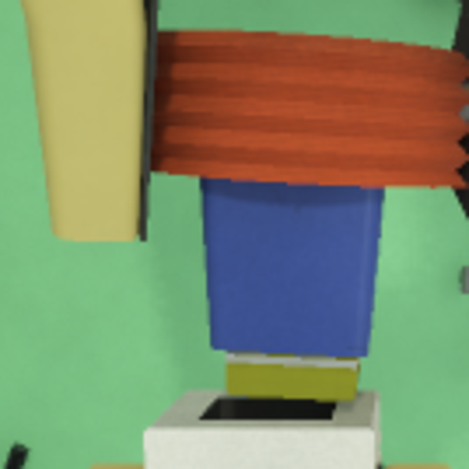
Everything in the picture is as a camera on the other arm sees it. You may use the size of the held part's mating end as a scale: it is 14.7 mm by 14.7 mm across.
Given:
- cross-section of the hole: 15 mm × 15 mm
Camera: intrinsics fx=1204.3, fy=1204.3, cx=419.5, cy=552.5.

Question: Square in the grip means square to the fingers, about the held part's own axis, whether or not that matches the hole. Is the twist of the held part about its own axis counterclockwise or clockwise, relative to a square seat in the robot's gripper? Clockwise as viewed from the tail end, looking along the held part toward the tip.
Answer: clockwise
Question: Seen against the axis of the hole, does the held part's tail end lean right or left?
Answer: right
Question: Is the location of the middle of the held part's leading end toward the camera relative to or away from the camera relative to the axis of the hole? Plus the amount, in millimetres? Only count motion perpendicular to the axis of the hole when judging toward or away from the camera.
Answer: Hard to tell from this view: probably between 8.0 mm toward and 2.0 mm away. I'd look again from closer, or from another side.
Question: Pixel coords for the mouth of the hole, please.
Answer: (271, 408)
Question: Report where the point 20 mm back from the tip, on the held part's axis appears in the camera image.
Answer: (299, 213)
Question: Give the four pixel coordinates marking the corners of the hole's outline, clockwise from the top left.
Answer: (219, 397), (337, 397), (329, 420), (199, 420)
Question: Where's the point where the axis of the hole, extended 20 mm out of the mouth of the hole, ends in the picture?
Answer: (265, 238)
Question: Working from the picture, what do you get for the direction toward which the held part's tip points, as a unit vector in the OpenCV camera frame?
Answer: [-0.06, 0.94, 0.33]
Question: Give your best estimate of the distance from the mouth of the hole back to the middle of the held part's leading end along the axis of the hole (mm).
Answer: 2.9
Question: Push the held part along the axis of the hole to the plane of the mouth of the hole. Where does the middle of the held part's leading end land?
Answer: (296, 410)
